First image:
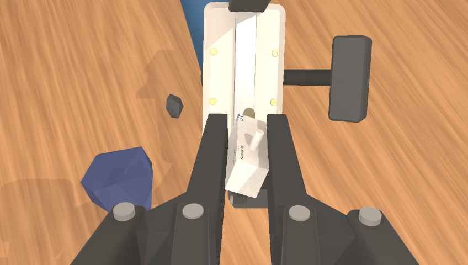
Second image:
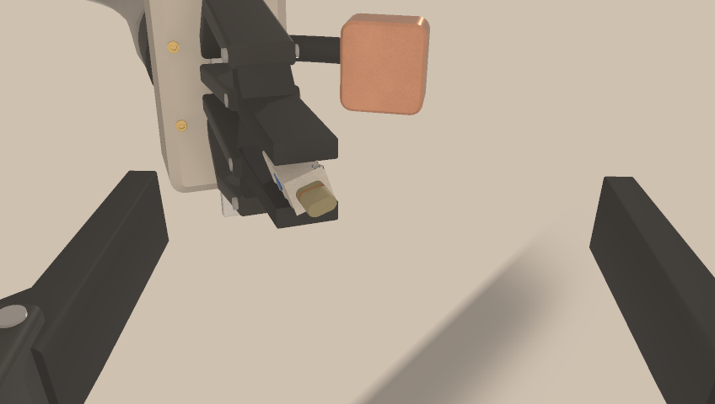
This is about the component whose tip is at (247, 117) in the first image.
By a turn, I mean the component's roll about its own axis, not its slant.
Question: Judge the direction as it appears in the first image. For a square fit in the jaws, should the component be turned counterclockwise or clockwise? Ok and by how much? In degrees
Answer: 19° counterclockwise
